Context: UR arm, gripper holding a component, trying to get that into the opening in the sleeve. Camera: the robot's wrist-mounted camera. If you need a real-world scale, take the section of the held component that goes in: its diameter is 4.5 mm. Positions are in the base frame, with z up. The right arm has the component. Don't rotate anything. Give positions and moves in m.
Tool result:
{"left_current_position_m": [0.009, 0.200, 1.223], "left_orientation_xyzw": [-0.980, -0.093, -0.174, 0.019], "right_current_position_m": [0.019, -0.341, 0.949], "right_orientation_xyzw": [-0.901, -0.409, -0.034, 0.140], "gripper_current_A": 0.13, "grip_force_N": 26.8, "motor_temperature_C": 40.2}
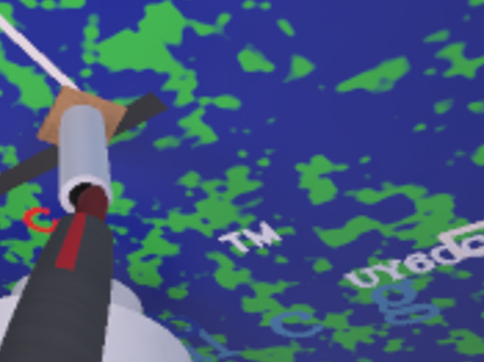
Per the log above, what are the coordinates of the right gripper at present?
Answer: [0.019, -0.341, 0.949]
